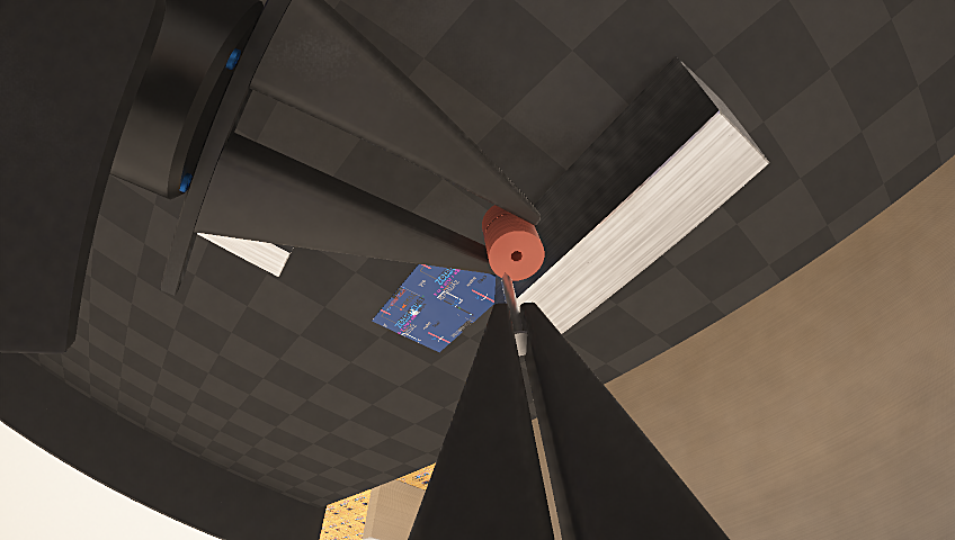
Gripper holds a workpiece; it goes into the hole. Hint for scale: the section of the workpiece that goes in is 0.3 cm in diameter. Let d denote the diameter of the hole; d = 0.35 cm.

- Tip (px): (504, 272)
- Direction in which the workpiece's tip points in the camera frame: [-0.05, -0.47, 0.88]
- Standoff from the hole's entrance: 4.6 mm
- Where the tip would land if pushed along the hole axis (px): (503, 265)
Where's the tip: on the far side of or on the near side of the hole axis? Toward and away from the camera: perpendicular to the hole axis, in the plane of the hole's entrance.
Far side
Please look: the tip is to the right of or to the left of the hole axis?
Left
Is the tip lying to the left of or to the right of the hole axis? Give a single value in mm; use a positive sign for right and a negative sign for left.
-4.8
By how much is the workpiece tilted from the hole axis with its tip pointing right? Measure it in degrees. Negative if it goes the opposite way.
1
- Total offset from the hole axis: 5.1 mm
